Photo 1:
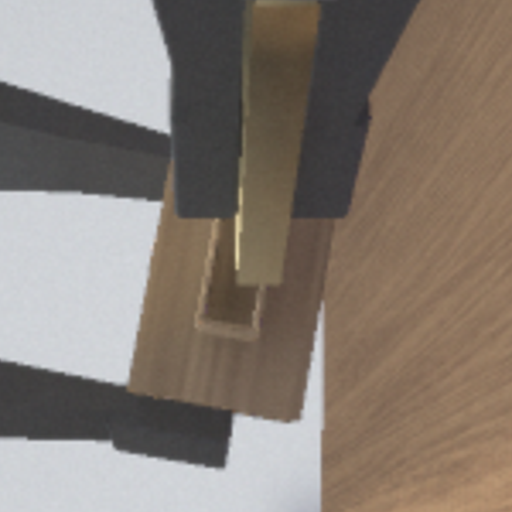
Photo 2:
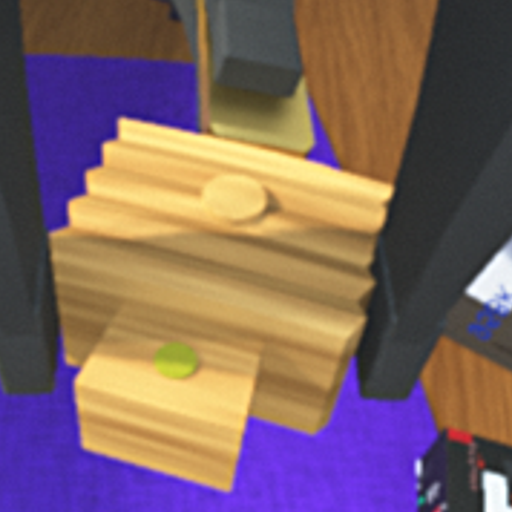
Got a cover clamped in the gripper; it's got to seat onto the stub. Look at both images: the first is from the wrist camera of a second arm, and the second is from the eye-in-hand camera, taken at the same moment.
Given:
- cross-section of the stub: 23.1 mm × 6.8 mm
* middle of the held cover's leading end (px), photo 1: (241, 250)
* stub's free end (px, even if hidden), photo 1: (255, 225)
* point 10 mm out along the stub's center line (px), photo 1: (253, 254)
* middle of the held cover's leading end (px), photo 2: (264, 169)
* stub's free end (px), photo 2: (258, 148)
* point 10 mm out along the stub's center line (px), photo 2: (261, 181)
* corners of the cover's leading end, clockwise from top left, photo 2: (202, 133), (333, 167), (324, 205), (199, 172)
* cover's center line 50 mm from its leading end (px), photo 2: (191, 351)
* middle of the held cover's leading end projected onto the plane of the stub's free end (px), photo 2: (261, 142)
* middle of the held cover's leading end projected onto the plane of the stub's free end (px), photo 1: (242, 225)

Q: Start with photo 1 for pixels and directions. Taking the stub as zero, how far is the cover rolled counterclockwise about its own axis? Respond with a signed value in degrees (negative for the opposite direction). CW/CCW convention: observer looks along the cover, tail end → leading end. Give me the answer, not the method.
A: +10.8

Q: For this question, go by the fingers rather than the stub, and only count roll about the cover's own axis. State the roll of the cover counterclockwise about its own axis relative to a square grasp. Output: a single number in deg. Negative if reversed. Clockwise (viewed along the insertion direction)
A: -0.5

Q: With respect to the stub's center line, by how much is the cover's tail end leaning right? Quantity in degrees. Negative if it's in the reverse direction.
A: -1.1

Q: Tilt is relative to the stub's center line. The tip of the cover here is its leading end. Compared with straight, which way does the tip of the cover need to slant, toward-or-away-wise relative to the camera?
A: Away from the camera

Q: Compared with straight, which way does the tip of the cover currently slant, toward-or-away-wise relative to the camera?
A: Toward the camera

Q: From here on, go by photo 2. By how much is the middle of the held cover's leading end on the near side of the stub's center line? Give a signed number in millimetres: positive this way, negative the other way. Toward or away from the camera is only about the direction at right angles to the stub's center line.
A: +2
